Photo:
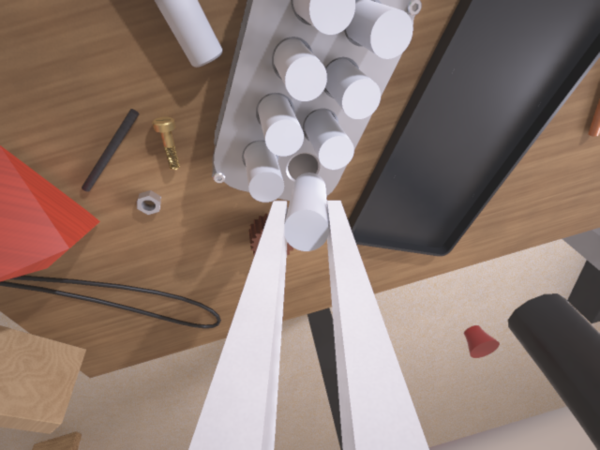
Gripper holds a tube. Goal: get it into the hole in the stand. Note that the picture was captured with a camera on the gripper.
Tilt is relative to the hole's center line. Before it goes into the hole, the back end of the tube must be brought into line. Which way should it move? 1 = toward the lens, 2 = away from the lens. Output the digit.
2
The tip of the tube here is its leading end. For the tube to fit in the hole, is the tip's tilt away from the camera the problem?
Yes
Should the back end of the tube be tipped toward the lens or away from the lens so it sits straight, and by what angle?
Away from the lens, 20°
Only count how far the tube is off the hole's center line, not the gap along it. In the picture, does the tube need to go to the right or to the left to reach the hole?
It needs to go to the right.
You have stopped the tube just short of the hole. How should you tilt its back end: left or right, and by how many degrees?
Right, 7°
